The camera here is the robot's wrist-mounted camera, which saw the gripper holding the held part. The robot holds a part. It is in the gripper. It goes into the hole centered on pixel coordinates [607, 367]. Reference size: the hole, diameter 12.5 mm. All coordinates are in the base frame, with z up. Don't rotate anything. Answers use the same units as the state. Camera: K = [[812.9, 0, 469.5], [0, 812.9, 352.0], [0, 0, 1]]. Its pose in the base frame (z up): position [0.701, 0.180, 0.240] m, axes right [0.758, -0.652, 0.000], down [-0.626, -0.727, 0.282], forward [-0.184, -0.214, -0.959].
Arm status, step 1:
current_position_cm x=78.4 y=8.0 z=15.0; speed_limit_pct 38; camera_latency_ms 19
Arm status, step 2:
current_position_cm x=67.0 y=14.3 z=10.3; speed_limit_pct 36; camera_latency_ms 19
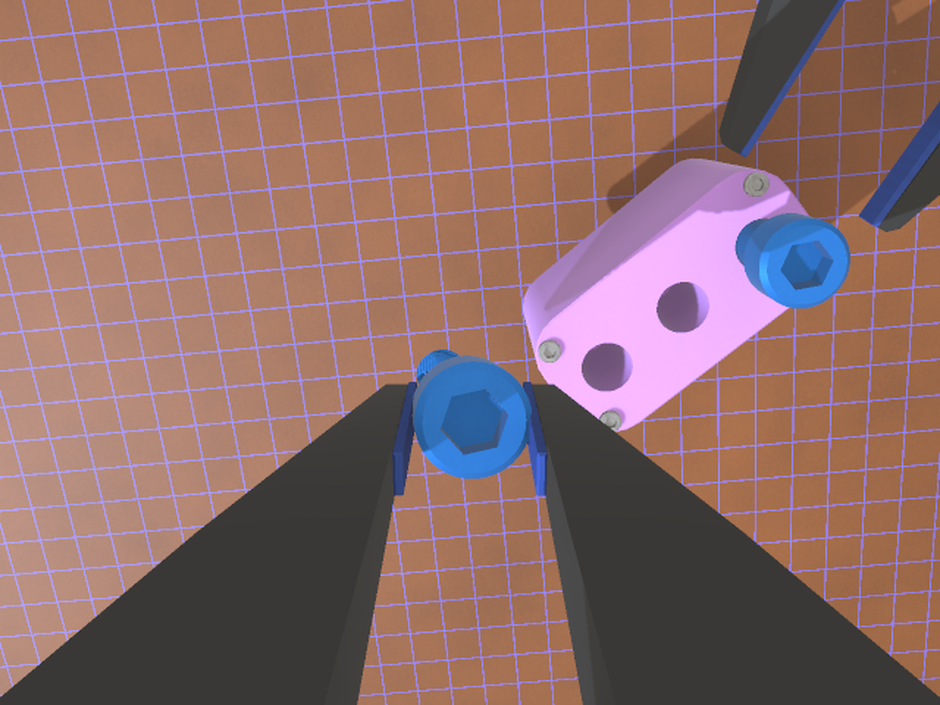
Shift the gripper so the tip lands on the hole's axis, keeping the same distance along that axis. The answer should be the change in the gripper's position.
x=2.9 y=-2.7 z=0.0

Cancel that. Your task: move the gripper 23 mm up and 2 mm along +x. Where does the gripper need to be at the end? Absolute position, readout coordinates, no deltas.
x=67.2 y=14.3 z=12.6
